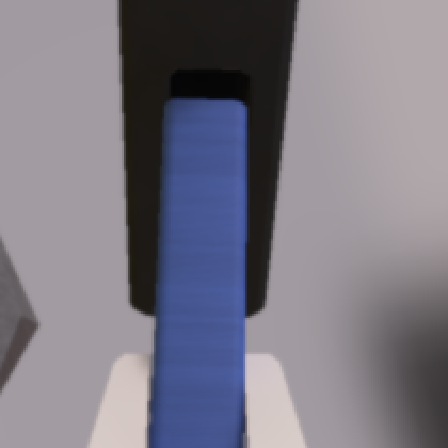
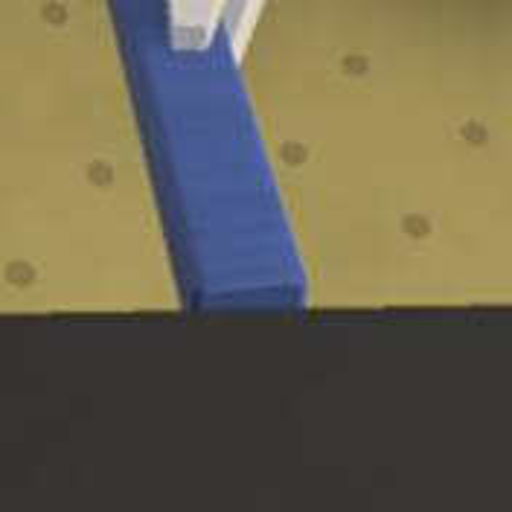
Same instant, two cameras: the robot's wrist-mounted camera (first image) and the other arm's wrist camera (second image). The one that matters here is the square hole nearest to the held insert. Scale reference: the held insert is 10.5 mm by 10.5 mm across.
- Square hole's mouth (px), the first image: (208, 102)
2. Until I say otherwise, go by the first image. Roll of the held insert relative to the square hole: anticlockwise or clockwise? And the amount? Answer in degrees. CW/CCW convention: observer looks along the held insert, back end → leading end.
1 degree clockwise
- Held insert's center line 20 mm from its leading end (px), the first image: (201, 251)
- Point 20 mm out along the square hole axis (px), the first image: (208, 212)
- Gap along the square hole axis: 8.1 mm
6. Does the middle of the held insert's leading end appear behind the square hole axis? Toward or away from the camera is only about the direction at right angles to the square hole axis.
No
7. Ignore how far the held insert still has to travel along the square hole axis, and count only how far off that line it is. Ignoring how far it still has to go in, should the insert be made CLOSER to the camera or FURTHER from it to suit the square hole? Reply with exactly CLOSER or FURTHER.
FURTHER
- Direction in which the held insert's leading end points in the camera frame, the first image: [0.02, -0.88, 0.48]
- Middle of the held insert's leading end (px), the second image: (250, 324)
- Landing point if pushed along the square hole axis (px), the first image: (205, 79)
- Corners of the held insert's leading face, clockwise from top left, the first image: (170, 98), (241, 101), (237, 144), (169, 142)
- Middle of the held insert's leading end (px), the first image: (204, 122)
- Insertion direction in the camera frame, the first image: [0.01, -0.81, 0.59]
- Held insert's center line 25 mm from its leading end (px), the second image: (201, 153)
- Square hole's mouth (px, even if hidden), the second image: (209, 385)
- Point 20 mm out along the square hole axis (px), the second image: (199, 231)
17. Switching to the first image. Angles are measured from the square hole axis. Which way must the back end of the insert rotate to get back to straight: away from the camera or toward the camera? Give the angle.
Toward the camera, 8°
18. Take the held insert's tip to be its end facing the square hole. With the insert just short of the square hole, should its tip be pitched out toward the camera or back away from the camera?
Back away from the camera
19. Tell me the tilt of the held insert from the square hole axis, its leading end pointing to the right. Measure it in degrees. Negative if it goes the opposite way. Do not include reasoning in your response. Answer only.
1
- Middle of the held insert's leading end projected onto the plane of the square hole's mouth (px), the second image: (255, 389)
